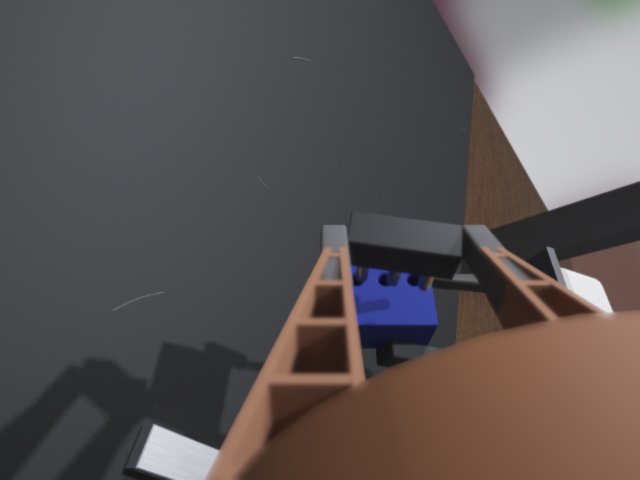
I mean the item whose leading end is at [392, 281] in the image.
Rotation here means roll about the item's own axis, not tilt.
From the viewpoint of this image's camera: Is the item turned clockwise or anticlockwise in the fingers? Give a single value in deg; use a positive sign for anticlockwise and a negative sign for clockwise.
-9
